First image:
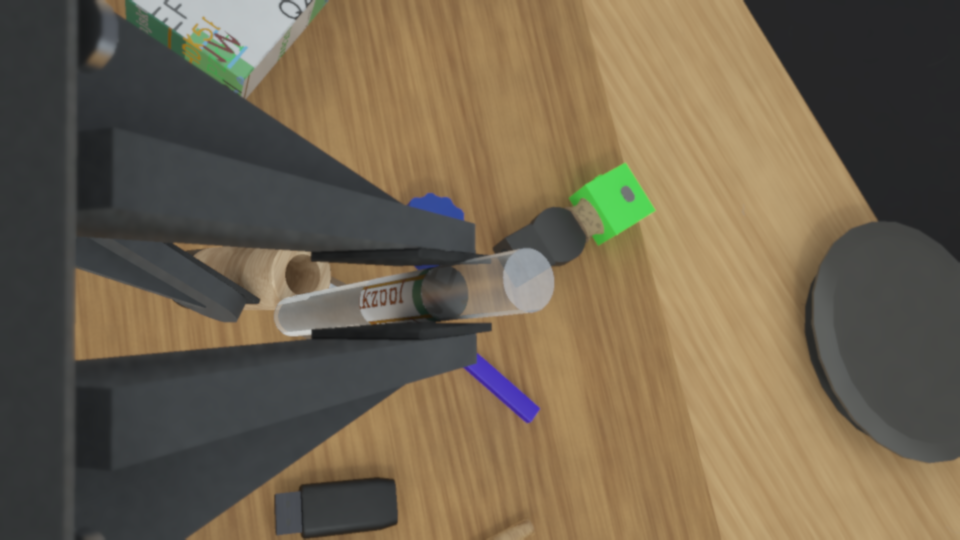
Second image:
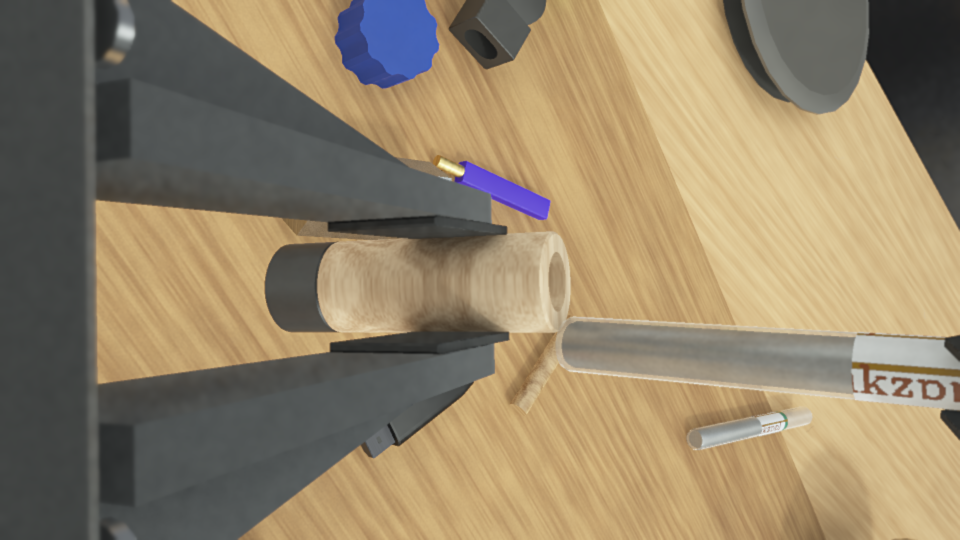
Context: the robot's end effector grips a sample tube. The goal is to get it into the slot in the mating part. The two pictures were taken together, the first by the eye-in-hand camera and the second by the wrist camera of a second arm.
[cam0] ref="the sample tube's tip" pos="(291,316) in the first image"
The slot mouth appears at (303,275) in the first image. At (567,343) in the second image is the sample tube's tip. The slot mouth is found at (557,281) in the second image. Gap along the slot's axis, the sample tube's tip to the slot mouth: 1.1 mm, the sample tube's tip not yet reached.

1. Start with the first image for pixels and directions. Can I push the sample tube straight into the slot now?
No. Tilt the sample tube's rear end 4.2° down in the image and 12.5° farther from the camera, pivoting on its tip. Shift the sample tube 9.7 mm up in the image and 4.0 mm farther from the camera. Then slide it straight in.
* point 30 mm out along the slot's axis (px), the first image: (385,271)
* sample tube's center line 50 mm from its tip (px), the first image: (394,300)
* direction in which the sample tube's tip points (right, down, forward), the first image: [-0.57, 0.11, 0.81]
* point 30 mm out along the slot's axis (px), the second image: (746,277)
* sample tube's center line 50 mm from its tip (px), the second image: (900,369)
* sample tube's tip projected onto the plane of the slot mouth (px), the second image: (561,343)
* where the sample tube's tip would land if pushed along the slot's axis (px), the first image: (288,316)
